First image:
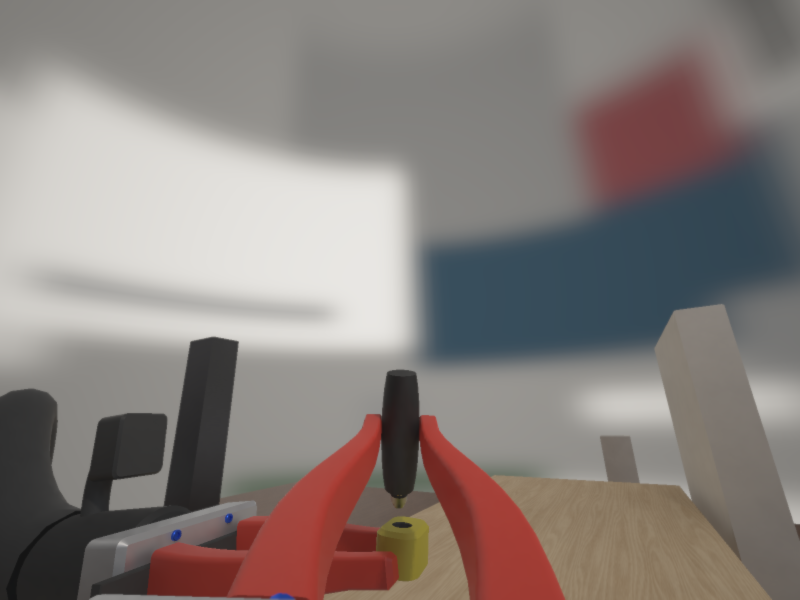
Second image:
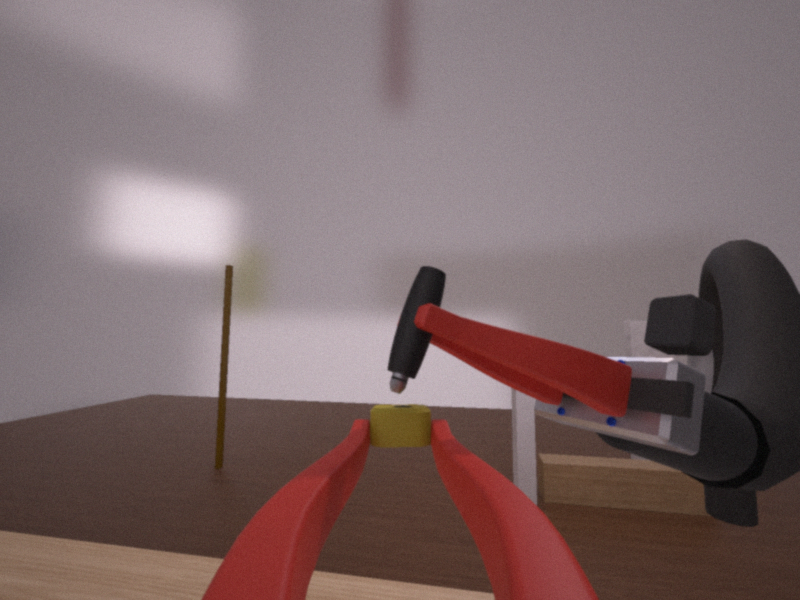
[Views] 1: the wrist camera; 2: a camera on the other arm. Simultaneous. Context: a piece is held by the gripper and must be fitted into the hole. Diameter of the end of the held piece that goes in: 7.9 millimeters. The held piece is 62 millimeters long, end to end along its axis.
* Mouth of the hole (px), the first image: (402, 524)
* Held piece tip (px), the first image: (398, 505)
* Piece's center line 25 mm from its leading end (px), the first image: (399, 452)
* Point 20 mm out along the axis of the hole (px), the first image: (404, 475)
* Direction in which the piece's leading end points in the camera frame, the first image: [-0.02, 1.00, 0.02]
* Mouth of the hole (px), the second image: (403, 406)
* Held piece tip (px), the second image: (395, 392)
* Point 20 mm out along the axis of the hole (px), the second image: (402, 362)
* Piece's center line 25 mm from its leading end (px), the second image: (411, 341)
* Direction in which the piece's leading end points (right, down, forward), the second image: [-0.31, 0.92, -0.24]
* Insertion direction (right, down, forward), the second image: [0.00, 0.99, -0.17]
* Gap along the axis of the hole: 6.5 mm
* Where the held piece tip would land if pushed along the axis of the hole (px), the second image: (395, 407)
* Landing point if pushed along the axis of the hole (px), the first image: (398, 521)
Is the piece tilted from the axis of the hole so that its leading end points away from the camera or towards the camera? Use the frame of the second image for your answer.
Towards
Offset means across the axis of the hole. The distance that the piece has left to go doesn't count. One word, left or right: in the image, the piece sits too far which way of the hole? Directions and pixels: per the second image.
left
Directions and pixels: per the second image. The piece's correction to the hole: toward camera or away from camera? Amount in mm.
Away from camera, 3.3 mm.
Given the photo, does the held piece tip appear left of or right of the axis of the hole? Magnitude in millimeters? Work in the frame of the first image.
1.9 mm left
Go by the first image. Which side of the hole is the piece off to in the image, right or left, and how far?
Left, 1.9 mm
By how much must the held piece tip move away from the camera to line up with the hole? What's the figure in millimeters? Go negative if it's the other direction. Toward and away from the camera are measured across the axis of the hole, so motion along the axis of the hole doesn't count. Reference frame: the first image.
-4.4
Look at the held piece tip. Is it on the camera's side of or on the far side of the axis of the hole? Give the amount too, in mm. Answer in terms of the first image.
4.4 mm to the far side
